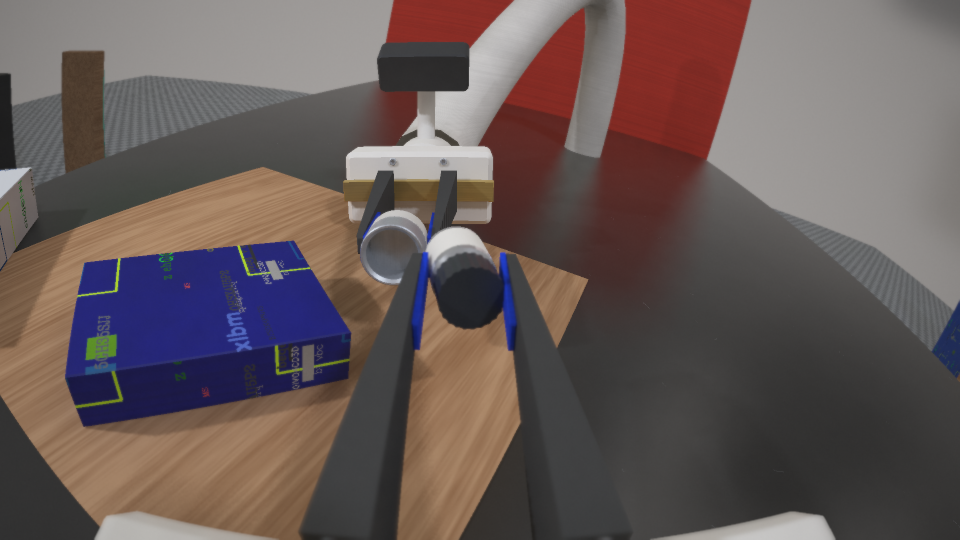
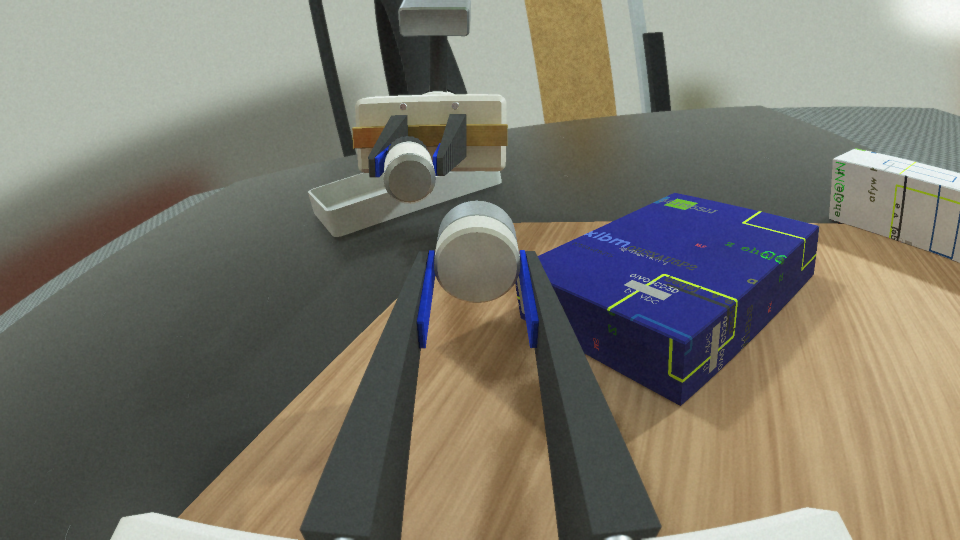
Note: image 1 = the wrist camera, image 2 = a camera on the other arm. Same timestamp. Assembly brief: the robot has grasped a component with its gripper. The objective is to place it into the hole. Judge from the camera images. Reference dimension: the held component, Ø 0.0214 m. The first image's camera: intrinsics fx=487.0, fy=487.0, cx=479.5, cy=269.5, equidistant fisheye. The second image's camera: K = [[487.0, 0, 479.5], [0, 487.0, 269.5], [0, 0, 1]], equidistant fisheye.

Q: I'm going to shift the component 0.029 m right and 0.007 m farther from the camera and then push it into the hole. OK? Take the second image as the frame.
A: Not yet. Swing the component's rear end 8.9° right and 2.0° closer to the camera, pivoting on its leading end. Then make that move, and slide it straight in.
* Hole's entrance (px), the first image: (391, 256)
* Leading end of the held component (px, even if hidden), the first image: (454, 252)
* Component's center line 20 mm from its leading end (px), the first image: (462, 274)
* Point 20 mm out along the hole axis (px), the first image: (384, 274)
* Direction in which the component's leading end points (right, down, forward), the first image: [-0.19, -0.39, 0.90]
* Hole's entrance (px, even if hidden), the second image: (476, 236)
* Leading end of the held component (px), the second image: (409, 180)
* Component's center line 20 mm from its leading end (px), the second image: (408, 167)
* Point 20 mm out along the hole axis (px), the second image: (476, 214)
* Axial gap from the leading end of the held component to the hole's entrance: 0.028 m
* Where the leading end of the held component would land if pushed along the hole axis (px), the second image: (400, 205)
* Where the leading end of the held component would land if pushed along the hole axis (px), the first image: (455, 229)
